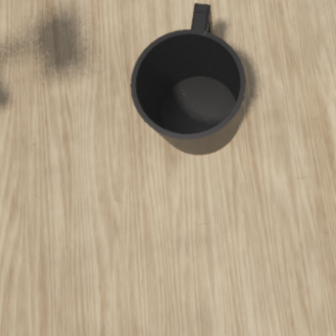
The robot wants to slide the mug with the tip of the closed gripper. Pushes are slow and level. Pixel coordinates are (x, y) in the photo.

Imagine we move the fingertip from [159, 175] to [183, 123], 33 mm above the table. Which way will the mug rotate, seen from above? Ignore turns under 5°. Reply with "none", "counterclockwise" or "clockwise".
none
